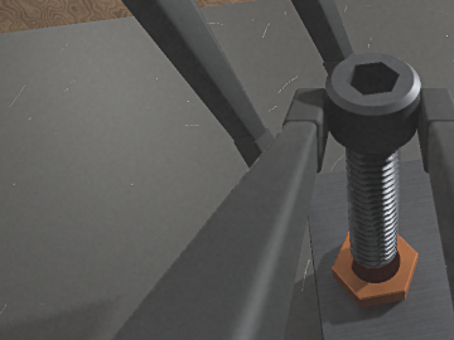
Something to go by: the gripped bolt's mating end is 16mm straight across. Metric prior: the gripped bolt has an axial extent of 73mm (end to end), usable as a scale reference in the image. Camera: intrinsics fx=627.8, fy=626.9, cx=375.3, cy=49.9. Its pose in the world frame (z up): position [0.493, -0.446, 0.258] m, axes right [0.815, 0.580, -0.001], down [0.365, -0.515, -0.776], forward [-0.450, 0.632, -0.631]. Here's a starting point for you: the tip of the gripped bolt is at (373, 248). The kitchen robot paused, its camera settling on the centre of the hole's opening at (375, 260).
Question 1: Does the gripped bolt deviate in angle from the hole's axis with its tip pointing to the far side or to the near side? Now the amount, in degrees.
near side, 2 degrees
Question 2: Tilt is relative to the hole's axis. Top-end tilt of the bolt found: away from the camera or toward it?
The top end is tilted 2° away from the camera.
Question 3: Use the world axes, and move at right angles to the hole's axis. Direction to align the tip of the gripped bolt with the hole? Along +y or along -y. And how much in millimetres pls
-y, 1.3 mm
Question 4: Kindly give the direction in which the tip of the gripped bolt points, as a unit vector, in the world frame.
[0.02, -0.03, -1.00]
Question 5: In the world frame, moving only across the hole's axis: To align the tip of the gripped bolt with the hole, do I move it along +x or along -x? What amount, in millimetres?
+x, 1.7 mm
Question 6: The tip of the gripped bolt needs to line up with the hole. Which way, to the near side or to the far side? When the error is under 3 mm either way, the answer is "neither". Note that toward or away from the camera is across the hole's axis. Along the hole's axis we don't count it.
neither
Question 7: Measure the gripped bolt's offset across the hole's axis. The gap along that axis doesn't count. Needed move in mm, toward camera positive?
2.0 mm
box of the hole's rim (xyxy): [350, 238, 400, 283]
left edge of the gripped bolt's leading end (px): (351, 248)
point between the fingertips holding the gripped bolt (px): (373, 111)
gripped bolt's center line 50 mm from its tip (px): (373, 141)
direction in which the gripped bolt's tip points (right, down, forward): [0.00, 0.80, 0.61]
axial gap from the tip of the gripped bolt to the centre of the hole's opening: 3.6 mm
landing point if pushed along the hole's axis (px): (373, 254)
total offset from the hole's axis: 2.1 mm
